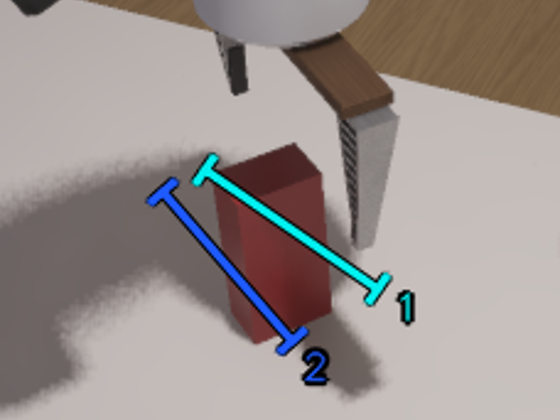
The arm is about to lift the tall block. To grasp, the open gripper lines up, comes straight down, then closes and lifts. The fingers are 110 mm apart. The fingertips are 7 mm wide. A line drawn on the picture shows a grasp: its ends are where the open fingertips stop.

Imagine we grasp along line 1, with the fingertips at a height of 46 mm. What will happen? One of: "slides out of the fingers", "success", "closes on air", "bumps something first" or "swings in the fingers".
success
